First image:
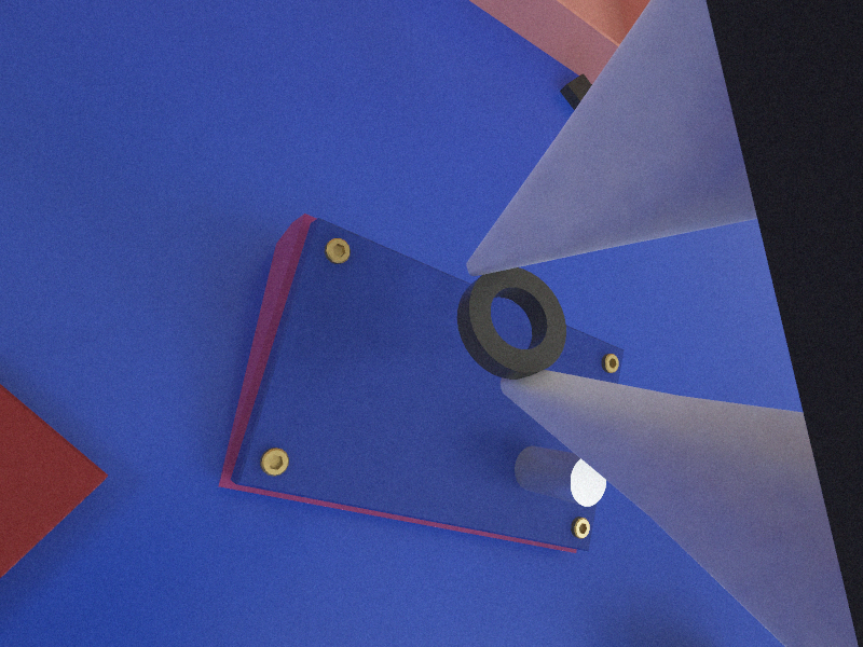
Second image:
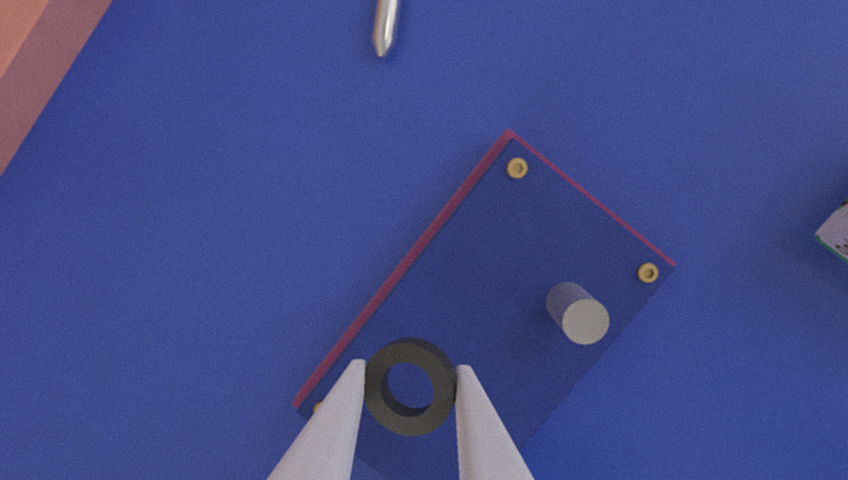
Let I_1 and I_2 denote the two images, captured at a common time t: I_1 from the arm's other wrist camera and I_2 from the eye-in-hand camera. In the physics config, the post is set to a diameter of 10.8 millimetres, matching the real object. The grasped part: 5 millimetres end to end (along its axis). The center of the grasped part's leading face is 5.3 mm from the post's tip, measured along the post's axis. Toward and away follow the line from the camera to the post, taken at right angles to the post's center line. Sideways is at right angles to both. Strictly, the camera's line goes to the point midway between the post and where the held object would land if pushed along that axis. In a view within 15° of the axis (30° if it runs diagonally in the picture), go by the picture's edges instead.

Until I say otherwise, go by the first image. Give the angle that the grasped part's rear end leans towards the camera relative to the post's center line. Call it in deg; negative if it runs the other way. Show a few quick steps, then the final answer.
Leading end at [505, 326]
10 mm back along its center line: [534, 308]
If it were straight, that would be at [539, 323]
The difference has a component of 4.8 px closer to the camera
At about 4.44 px/mm, that's 4.8 / 4.44 = 1.1 mm
Its rear end leans asin(1.1 / 10) = 6° that way, so its leading end points farther from the camera
So: +6
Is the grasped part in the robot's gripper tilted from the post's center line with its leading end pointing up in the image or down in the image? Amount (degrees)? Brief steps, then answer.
Leading end at [505, 326]
10 mm back along its center line: [534, 308]
If it were straight, that would be at [539, 323]
The difference has a component of 14.2 px up in the image
At about 5.6 px/mm, that's 14.2 / 5.6 = 2.5 mm
Its rear end leans asin(2.5 / 10) = 14° that way, so its leading end points down in the image
So: down, 14°
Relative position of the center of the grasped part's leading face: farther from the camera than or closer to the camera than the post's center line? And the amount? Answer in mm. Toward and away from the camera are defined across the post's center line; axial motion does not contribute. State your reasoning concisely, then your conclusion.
The first image: leading end at [505, 326], post at [588, 480]
The second image: leading end at [413, 382], post at [585, 321]
Let g be the gap along the axis, d the offset away from the first image's camera, and s the offset downward in the first image
s ≈ -29.5 mm
In the first image it looks -19.5 mm out along the axis: 0.72 g + 0.69 d + 0.11 s = -19.5
In the second image it looks -37.2 mm across the axis (right is positive): 0.95 d + 0.31 s = -37.2
Solving: g = 5.7 mm, d = -29.5 mm
So: closer, 29.5 mm
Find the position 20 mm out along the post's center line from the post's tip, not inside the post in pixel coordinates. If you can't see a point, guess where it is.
[667, 498]
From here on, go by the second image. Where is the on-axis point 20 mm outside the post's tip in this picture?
[612, 349]
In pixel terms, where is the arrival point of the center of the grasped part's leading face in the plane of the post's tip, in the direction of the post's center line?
[413, 373]
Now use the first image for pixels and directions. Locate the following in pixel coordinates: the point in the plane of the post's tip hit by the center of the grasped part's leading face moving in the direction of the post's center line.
[488, 328]
